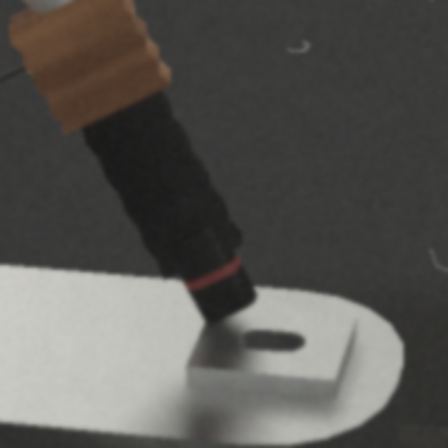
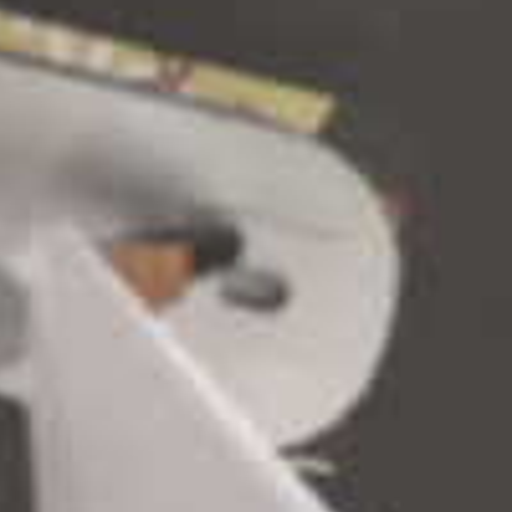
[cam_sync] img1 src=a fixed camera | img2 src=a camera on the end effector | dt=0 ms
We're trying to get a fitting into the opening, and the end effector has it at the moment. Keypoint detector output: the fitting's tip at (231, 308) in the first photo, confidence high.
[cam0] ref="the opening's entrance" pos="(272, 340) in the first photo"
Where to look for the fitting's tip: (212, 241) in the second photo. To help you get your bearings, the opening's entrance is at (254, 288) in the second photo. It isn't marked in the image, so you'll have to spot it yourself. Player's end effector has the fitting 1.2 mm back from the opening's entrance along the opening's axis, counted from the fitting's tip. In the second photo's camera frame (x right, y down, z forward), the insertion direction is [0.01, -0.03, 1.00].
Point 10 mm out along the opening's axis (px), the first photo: (269, 246)
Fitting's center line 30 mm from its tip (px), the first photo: (80, 36)
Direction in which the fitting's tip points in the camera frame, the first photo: [0.42, 0.79, 0.44]
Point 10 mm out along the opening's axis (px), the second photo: (272, 314)
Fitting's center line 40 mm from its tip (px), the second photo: (22, 297)
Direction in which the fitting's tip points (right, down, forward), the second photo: [0.42, 0.05, 0.91]
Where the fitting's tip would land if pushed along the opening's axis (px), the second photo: (210, 239)
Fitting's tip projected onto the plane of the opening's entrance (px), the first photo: (232, 319)
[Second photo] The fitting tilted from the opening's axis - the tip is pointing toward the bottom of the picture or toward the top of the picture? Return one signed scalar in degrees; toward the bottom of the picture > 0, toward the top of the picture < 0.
+4
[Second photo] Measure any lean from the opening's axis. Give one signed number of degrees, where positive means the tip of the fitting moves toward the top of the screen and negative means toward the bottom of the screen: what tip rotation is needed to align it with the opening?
4
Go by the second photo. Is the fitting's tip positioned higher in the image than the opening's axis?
Yes
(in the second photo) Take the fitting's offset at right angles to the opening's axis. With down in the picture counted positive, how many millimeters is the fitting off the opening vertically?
-4.1 mm
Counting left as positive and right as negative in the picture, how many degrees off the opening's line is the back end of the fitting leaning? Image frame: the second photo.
24°
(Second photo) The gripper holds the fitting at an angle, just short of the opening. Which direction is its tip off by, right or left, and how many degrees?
Right, 24 degrees
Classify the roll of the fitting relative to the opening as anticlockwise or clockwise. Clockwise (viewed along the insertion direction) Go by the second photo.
Anticlockwise
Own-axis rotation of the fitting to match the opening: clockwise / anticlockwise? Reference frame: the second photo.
Clockwise
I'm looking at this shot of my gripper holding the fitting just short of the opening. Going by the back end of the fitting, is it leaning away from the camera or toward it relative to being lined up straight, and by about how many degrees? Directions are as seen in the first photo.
Away from the camera, 4°
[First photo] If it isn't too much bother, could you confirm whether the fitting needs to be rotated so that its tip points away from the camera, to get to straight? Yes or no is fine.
Yes
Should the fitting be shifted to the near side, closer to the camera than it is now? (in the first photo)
Yes
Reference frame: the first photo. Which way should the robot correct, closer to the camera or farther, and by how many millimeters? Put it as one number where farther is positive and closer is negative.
-4.0 mm
